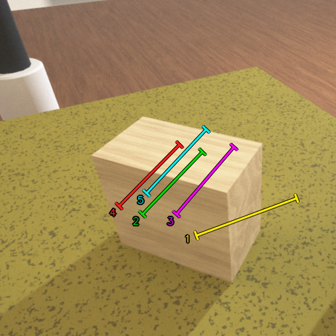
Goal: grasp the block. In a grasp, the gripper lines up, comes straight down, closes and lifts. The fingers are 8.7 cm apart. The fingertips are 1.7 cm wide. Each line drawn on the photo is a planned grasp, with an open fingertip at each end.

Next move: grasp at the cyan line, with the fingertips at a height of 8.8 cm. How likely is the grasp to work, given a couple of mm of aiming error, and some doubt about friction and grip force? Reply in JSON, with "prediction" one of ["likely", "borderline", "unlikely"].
{"prediction": "likely"}
